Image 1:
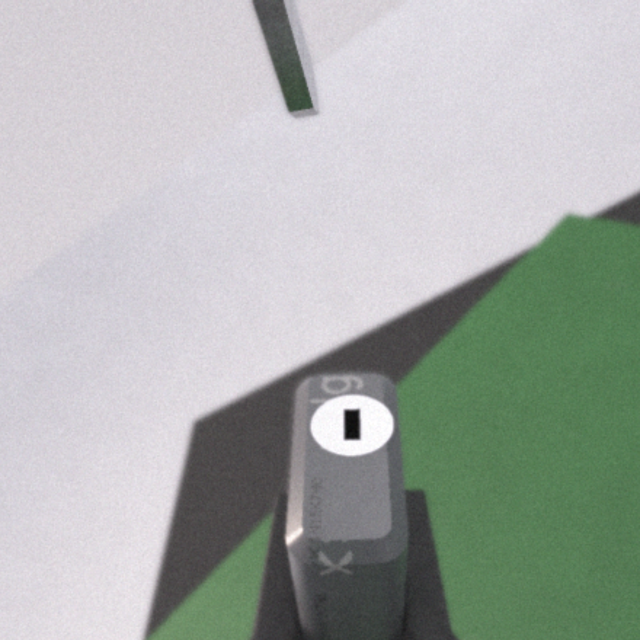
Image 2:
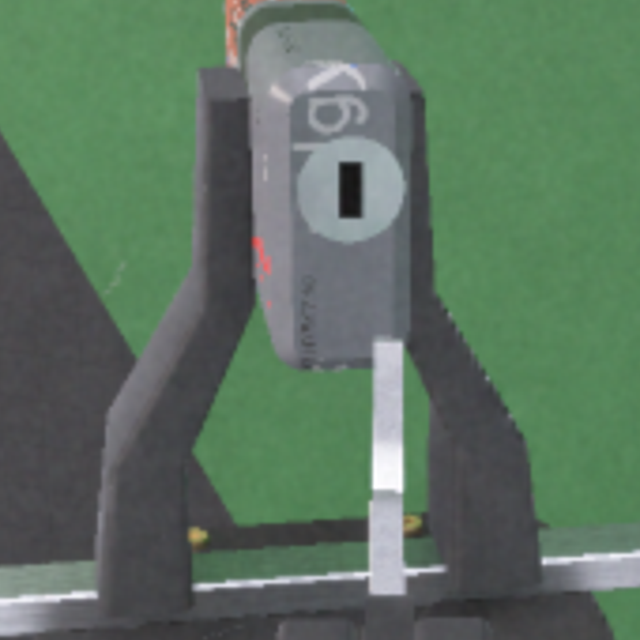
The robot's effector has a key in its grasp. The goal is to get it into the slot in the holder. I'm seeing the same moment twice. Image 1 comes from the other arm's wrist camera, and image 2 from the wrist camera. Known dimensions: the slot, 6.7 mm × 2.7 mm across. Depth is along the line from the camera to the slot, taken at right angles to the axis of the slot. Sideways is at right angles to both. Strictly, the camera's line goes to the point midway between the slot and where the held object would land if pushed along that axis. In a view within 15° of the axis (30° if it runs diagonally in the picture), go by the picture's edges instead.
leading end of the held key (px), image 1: (307, 109)
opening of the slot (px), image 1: (352, 424)
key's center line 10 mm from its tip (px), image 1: (280, 17)
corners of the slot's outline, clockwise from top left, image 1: (343, 408), (360, 408), (361, 440), (343, 441)
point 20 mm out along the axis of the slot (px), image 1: (347, 319)
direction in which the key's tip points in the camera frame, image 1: [0.16, 0.35, 0.93]
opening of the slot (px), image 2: (350, 190)
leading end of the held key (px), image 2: (388, 345)
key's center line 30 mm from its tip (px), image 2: (386, 605)
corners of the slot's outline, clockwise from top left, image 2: (338, 161), (362, 160), (362, 217), (339, 218)
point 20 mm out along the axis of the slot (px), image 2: (377, 244)
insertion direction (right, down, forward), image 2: [-0.15, -0.42, 0.90]
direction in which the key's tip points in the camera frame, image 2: [0.01, -0.72, 0.69]
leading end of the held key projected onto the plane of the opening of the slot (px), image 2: (323, 197)
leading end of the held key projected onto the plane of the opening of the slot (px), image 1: (331, 428)

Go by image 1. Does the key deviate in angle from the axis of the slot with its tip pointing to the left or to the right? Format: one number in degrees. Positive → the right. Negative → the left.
9

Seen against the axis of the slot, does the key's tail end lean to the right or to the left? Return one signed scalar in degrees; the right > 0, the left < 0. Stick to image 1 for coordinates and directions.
-9

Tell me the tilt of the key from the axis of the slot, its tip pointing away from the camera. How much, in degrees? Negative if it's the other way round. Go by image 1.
21

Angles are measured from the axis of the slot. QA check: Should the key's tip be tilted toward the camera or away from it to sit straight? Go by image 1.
The tip should be tilted 21° toward the camera.

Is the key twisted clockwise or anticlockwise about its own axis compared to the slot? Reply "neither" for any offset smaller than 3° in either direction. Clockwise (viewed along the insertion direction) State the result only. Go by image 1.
neither

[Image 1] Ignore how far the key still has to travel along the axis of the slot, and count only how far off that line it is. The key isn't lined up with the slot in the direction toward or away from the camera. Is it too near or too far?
Too near

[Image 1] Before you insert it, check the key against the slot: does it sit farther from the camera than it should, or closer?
Closer

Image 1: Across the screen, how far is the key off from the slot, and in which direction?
3 mm to the left

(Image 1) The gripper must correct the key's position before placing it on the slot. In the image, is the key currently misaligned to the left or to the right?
To the left

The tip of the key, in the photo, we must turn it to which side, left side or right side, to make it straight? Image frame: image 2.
left

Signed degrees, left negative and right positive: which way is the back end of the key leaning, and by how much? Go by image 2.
-16°
